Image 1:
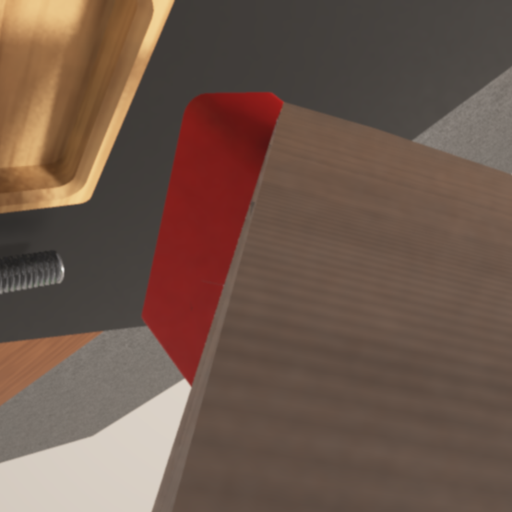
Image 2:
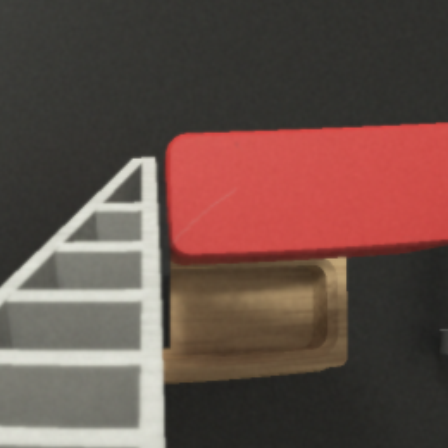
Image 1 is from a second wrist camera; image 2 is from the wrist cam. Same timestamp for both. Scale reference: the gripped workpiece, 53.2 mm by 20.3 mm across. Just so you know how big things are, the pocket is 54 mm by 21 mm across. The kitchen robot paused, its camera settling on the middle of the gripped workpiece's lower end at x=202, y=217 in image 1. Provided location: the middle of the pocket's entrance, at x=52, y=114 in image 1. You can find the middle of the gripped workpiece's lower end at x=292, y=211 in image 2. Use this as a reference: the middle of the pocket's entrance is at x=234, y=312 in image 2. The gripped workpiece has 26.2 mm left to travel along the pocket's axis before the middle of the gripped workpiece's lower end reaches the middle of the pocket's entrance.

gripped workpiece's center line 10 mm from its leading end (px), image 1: x=230, y=247
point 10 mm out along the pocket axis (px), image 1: x=71, y=157
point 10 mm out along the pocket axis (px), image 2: x=254, y=312
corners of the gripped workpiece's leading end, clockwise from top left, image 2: x=165, y=170, x=408, y=160, x=414, y=249, x=167, y=262
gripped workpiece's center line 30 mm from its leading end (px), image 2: x=323, y=193
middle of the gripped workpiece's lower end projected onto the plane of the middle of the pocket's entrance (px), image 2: x=235, y=222
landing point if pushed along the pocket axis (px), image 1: x=151, y=114

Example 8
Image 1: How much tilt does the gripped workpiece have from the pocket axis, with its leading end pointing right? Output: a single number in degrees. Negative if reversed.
-11

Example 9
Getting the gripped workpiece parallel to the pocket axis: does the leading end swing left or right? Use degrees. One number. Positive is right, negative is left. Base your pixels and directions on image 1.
11

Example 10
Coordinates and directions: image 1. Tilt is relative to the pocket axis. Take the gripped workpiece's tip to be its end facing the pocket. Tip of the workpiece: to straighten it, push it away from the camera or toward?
Toward

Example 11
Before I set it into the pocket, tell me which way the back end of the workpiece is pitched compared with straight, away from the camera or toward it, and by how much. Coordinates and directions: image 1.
Toward the camera by 17°

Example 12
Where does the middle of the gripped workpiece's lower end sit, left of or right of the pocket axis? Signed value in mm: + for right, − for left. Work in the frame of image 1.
17.6

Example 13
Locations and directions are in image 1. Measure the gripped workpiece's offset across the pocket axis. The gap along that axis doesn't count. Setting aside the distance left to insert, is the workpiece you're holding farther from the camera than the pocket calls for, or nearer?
Farther
